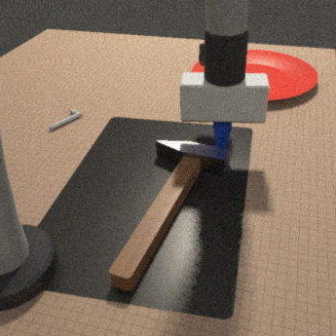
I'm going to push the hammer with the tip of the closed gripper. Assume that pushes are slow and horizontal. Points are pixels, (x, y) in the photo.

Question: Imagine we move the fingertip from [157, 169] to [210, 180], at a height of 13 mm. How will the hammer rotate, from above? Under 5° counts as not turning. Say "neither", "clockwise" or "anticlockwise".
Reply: anticlockwise

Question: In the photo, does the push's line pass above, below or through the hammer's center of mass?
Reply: Below it

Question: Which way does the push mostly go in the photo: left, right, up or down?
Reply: right
